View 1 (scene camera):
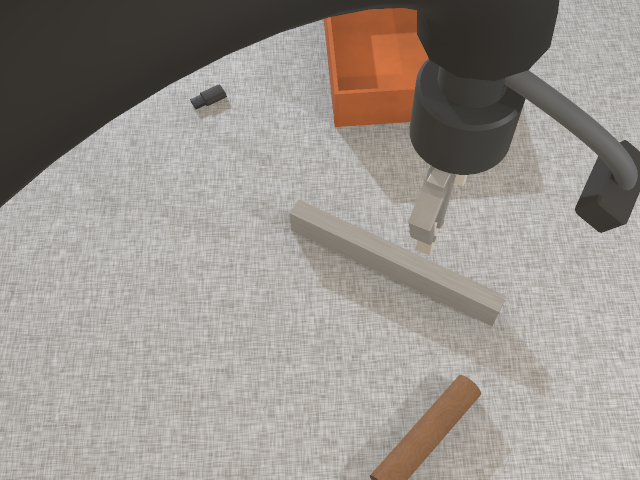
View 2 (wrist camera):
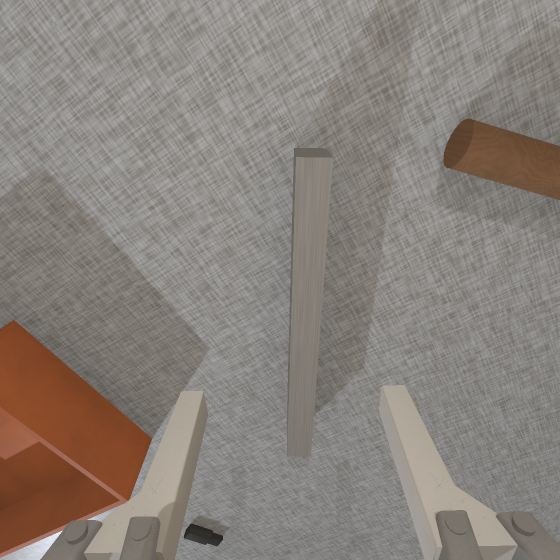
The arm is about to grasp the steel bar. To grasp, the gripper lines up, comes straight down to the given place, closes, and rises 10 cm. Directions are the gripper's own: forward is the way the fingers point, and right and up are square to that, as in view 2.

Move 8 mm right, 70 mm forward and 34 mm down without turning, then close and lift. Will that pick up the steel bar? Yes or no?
No
